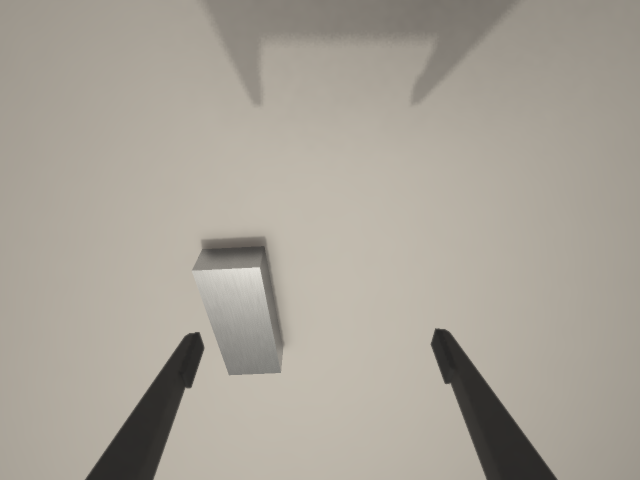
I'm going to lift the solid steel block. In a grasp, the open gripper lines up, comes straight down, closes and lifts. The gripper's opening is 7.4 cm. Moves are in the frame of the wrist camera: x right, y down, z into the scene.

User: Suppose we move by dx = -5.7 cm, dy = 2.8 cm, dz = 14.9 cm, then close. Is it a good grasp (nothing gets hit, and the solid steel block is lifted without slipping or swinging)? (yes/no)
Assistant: yes

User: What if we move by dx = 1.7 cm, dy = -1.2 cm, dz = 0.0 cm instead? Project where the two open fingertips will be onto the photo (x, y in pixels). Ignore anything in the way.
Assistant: (255, 302) and (484, 299)

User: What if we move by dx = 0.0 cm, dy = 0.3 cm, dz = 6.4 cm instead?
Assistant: (247, 307) and (389, 305)

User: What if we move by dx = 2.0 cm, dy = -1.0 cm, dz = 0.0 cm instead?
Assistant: (263, 309) and (493, 306)
